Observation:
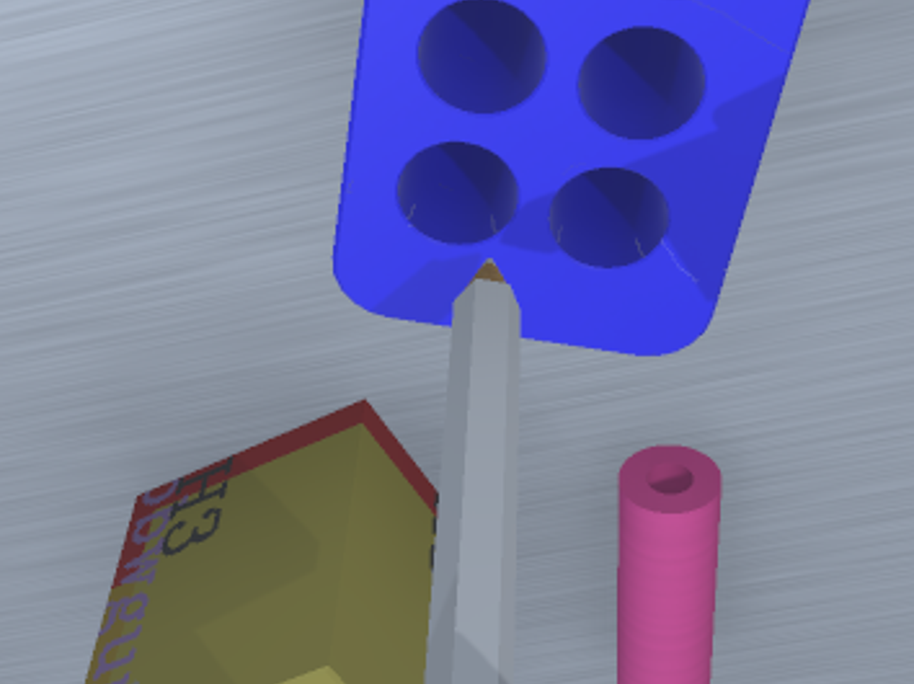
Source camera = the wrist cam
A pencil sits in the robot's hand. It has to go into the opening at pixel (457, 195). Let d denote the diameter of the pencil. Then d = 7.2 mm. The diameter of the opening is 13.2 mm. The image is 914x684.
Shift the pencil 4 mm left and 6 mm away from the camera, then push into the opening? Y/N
No. That move goes the wrong way. Tilt the pencil's back end 3 degrees away from the camera, pivoting on its leading end. Move the pencil 4 mm left and 6 mm toward the camera. Then guide it straight in.
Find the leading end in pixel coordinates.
x=489, y=260
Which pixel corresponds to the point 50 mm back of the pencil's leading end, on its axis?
x=475, y=557
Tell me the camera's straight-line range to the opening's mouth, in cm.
19.1 cm
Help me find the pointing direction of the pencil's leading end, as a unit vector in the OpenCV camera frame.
[-0.01, -0.61, 0.79]
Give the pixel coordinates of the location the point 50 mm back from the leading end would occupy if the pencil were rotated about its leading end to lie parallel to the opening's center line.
x=471, y=581
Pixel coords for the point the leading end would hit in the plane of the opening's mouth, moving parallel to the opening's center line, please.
x=490, y=244
